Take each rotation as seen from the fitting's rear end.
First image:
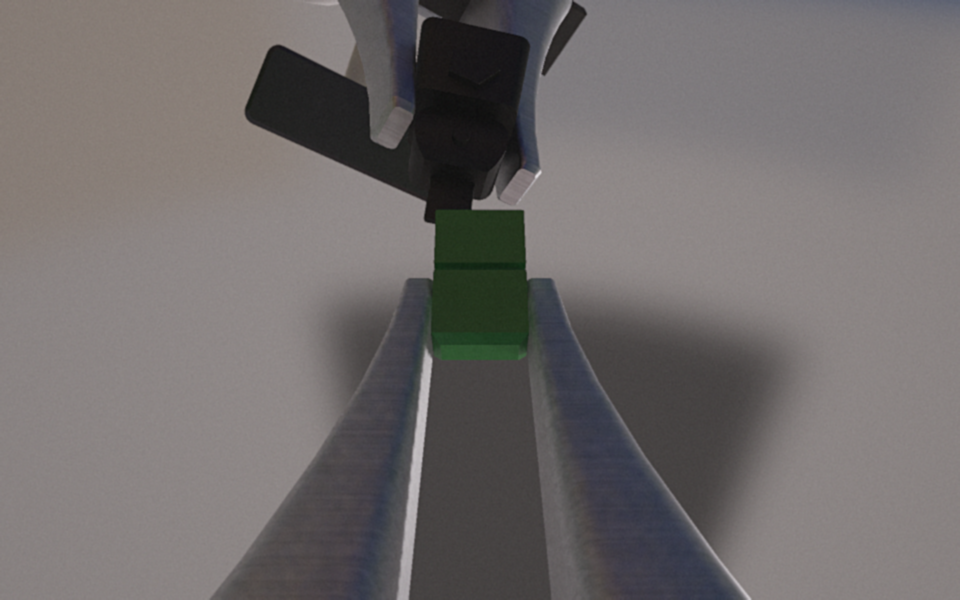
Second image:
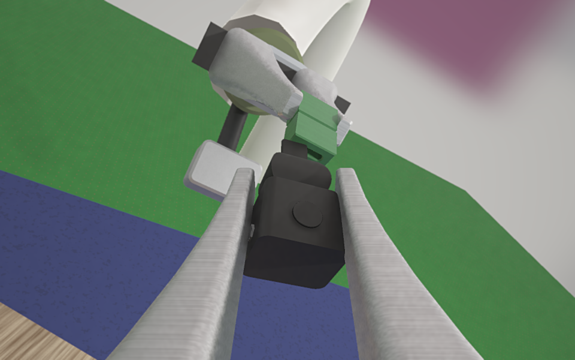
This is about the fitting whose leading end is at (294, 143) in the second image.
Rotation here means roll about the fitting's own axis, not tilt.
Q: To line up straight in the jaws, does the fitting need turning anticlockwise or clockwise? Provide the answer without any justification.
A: Anticlockwise

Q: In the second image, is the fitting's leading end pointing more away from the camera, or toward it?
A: Away

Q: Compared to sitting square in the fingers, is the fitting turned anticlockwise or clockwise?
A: Clockwise

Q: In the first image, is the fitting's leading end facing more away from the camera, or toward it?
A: Toward
